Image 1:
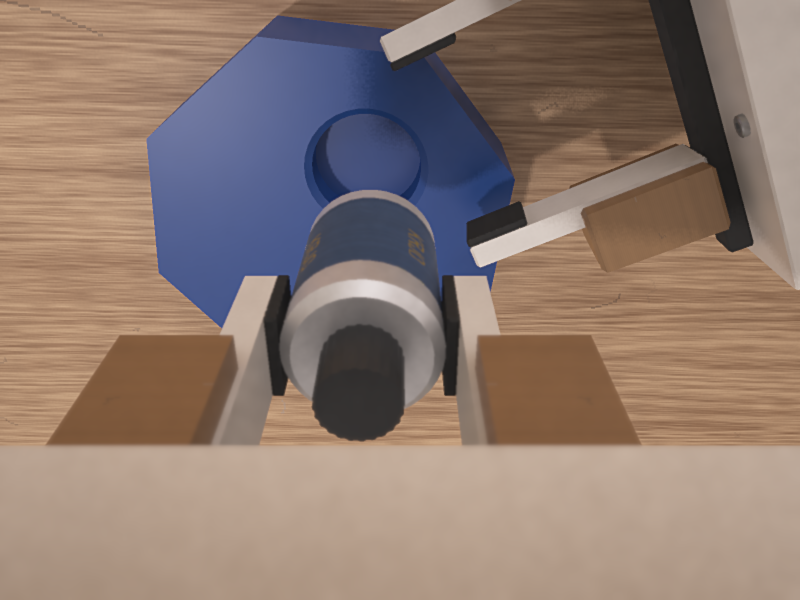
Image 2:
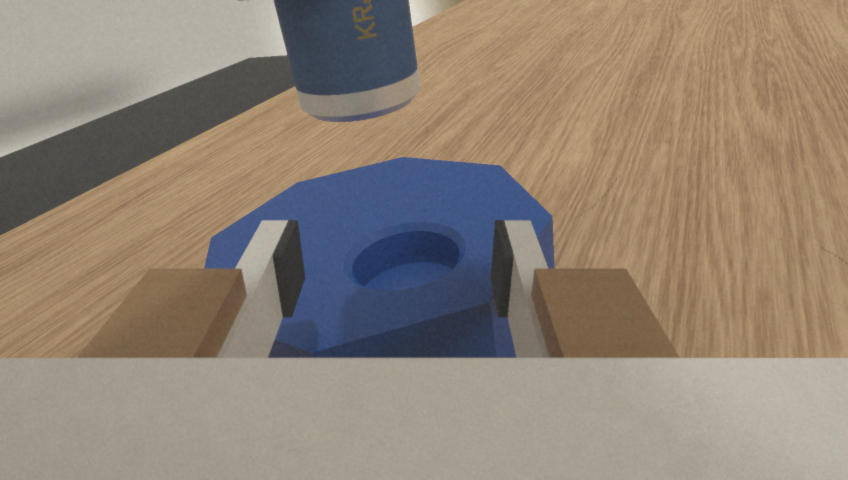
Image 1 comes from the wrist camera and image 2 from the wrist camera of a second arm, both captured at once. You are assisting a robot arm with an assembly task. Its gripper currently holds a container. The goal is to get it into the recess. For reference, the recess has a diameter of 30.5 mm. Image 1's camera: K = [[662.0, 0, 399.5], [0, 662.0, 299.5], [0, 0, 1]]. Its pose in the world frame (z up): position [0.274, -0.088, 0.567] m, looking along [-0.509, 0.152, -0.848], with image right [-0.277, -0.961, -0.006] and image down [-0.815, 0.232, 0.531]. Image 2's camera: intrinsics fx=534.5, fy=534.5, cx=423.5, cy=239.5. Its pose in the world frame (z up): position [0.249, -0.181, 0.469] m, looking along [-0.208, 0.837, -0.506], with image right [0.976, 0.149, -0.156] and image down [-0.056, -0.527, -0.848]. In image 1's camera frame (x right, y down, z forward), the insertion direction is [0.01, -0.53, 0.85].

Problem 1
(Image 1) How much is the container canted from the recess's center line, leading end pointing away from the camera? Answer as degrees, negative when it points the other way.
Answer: 2
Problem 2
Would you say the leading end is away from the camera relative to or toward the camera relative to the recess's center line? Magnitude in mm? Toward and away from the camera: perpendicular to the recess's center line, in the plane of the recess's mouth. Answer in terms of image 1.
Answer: 0.3 mm away
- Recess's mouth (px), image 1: (366,170)
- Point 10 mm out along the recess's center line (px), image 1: (364,184)
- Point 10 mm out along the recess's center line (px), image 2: (397,222)
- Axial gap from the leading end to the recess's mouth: 43.8 mm
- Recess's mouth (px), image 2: (404,253)
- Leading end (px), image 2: (361,103)
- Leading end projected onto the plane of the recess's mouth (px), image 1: (378,173)
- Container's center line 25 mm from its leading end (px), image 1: (367,302)
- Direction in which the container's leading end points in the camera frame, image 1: [0.00, -0.50, 0.87]
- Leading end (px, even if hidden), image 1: (371,245)
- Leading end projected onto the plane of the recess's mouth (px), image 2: (396,259)
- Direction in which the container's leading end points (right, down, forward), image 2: [0.12, 0.84, 0.53]
